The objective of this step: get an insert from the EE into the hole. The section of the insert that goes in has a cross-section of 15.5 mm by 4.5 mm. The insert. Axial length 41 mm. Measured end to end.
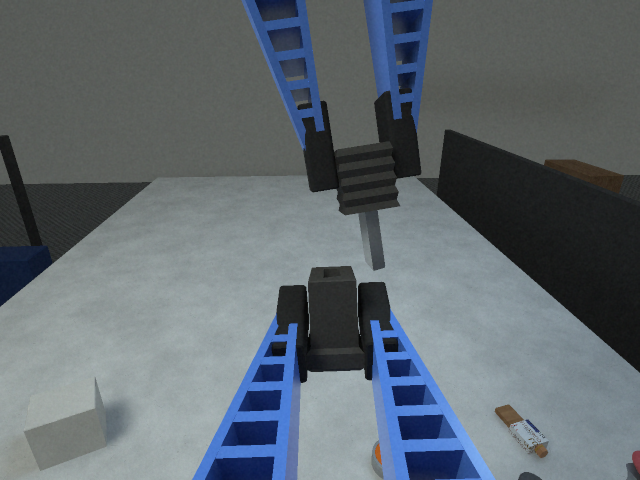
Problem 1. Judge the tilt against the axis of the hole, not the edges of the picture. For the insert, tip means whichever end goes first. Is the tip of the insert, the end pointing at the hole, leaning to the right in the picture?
Yes
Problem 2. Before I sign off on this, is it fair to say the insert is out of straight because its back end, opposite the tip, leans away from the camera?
No
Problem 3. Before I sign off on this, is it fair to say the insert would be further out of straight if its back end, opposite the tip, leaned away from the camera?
No
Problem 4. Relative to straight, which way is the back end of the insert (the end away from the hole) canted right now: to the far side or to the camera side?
Camera side
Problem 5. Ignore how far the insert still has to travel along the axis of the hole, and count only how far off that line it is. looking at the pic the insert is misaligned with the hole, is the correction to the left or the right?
to the left
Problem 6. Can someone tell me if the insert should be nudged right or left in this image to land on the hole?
It should be nudged left.
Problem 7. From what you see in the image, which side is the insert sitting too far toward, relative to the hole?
The right
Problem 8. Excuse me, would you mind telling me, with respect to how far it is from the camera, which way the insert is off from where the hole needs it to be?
Too far from the camera
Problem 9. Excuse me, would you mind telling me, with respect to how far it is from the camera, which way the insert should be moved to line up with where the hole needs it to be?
Nearer the camera
